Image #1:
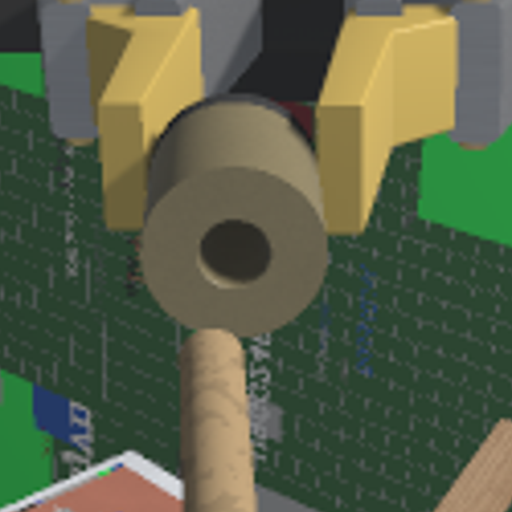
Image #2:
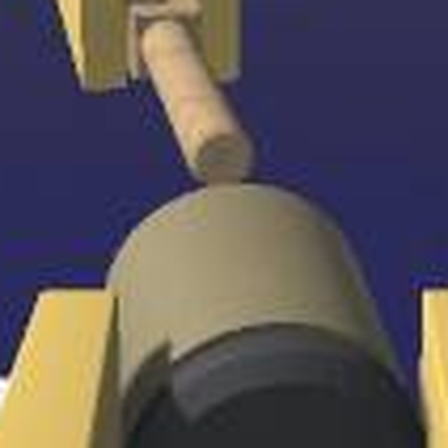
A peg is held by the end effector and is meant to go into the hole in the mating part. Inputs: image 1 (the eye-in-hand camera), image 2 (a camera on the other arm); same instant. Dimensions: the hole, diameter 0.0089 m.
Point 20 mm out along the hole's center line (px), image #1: (233, 323)
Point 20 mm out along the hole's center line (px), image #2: (208, 205)
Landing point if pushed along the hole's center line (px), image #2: (260, 291)
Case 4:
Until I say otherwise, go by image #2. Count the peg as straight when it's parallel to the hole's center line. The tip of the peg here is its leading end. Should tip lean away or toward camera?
away
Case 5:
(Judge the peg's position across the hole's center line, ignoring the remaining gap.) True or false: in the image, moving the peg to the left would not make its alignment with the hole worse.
True
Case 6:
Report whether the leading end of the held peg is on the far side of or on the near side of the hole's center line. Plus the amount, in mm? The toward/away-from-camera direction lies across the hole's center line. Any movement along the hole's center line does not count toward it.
0 mm
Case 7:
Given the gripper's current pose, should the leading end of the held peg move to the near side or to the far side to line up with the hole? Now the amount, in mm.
0 mm
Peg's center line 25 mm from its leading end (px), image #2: (190, 93)
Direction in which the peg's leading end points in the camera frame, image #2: [0.17, 0.19, -0.97]
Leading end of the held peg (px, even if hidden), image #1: (211, 353)
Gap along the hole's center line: 29 mm
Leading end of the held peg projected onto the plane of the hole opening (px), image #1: (214, 249)
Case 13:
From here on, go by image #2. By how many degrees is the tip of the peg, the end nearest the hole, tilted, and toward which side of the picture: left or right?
3° to the right
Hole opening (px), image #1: (234, 254)
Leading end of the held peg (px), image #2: (222, 160)
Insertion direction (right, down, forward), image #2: [0.14, 0.29, -0.95]
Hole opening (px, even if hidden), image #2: (233, 301)
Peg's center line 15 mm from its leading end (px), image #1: (215, 431)
